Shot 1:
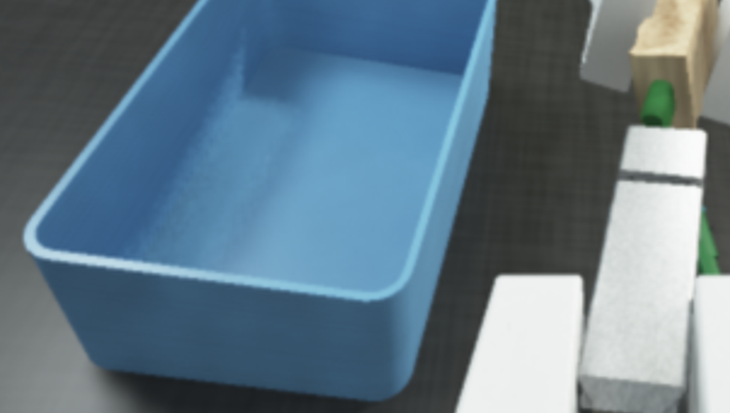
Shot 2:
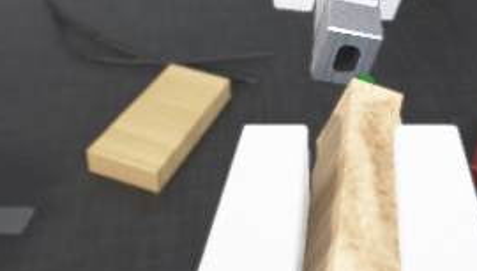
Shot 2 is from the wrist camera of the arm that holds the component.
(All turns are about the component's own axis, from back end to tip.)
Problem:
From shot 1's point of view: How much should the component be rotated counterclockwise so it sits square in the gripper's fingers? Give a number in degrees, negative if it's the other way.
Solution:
-22
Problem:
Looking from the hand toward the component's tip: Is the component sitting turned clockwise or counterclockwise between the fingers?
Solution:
Clockwise
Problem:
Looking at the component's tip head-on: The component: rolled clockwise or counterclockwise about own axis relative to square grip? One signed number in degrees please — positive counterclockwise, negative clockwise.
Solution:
22
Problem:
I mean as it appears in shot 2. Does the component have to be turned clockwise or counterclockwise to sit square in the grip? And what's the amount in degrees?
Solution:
22° counterclockwise
